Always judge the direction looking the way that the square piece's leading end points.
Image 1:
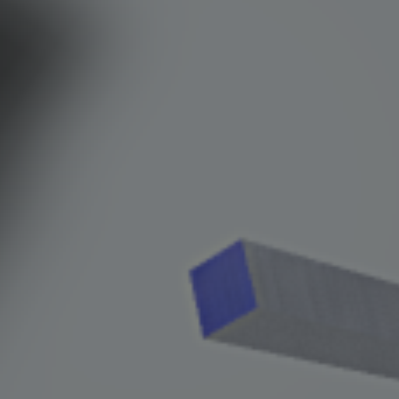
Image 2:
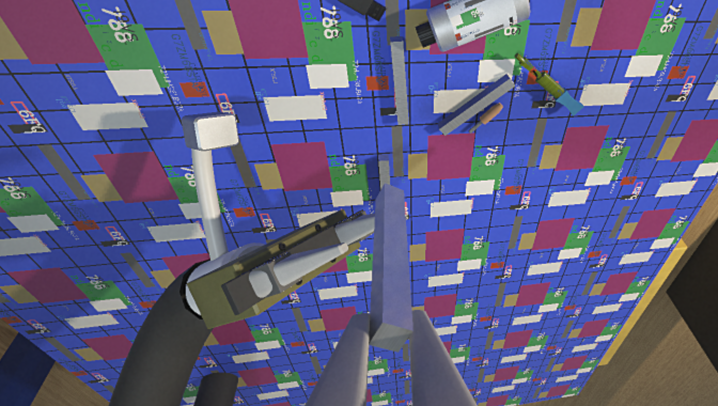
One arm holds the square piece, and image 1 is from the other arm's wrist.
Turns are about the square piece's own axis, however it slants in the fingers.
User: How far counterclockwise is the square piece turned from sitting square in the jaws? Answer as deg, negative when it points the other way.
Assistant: -26
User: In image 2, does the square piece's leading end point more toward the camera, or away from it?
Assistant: Away
